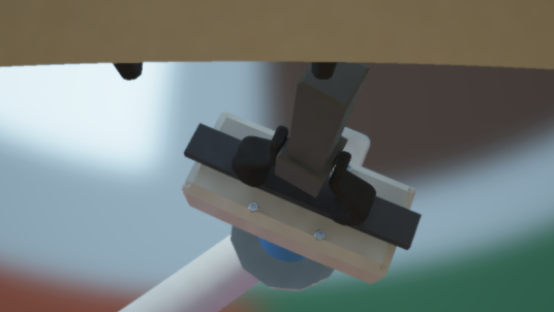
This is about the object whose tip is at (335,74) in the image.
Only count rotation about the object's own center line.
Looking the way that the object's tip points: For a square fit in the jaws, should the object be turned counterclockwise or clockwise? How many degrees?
clockwise, 7 degrees

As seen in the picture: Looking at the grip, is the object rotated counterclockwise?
no

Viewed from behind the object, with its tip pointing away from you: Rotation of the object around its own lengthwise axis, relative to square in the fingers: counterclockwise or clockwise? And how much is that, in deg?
counterclockwise, 7 degrees

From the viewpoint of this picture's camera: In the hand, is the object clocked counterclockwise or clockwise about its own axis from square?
clockwise
